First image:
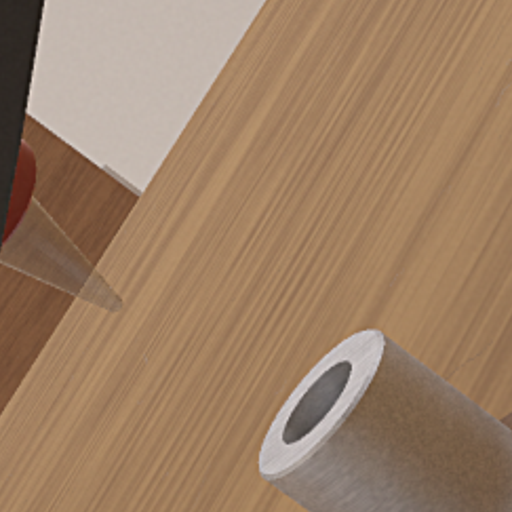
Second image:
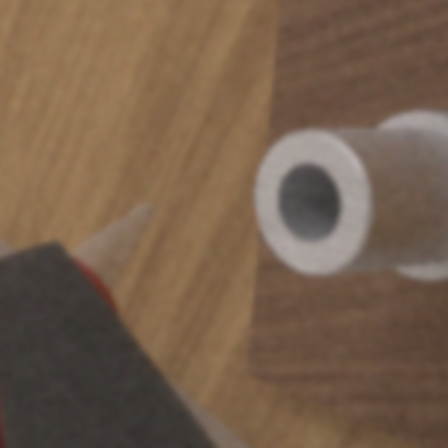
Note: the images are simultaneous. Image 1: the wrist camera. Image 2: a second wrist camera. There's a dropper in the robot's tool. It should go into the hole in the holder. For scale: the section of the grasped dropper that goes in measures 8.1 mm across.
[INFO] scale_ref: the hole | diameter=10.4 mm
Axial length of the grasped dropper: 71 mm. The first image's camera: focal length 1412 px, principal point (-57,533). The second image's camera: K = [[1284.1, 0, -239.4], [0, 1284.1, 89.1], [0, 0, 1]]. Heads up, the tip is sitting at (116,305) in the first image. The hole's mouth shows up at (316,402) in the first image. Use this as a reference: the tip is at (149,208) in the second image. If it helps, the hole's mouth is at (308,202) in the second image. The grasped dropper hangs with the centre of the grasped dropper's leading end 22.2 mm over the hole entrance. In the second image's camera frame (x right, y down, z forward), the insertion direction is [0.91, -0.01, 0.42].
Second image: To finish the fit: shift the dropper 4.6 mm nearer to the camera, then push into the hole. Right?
Not yet. Swing the dropper's back end 28 deg toward the top of the picture and 15 deg further from the camera, pivoting on its tip. Then make that move, and slide it straight in.
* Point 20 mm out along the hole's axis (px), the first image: (161,288)
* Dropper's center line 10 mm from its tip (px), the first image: (54,259)
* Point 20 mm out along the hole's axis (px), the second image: (189,210)
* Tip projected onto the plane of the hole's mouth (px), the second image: (280,200)
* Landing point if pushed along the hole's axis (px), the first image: (286,429)
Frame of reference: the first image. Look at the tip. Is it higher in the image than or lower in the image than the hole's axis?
Lower
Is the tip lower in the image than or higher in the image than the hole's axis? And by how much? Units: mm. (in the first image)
4.0 mm lower
